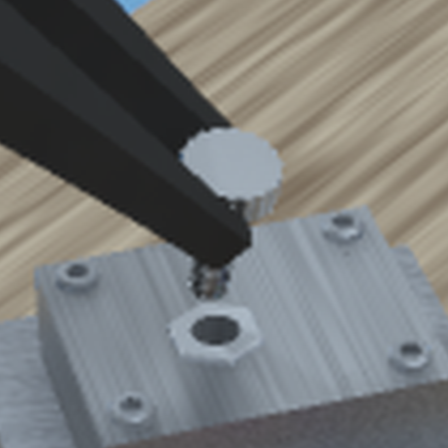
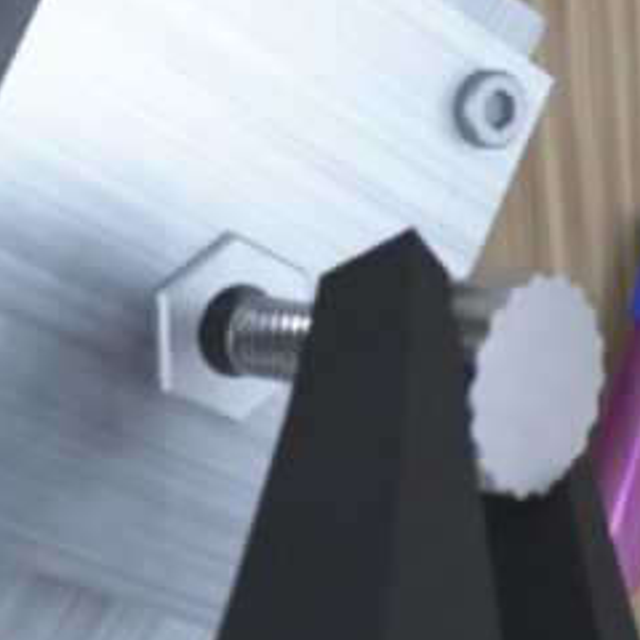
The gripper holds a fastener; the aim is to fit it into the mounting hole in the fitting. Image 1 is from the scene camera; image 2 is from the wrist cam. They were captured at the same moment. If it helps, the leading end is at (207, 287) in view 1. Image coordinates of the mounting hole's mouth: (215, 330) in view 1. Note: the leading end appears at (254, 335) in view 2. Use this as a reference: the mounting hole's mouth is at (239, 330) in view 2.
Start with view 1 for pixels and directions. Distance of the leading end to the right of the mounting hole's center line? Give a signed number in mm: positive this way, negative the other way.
-1
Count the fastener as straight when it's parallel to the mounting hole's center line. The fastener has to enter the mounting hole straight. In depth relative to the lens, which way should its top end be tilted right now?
Away from the lens
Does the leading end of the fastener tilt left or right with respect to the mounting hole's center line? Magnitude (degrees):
left, 9°
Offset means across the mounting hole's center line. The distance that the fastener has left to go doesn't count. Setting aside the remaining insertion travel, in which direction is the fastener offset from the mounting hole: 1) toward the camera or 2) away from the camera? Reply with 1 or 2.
2
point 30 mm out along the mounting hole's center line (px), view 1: (209, 160)
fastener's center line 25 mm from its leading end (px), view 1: (232, 163)
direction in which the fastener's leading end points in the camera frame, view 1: [-0.17, 0.64, 0.75]
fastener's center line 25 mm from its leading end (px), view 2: (539, 385)
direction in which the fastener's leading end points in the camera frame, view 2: [-0.79, -0.12, 0.60]
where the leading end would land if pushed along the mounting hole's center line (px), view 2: (211, 321)
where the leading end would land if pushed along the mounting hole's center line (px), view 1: (208, 320)
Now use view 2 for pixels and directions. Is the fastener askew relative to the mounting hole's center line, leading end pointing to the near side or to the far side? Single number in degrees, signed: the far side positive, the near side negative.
-12
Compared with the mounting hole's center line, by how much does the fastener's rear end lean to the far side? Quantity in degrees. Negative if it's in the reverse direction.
+12
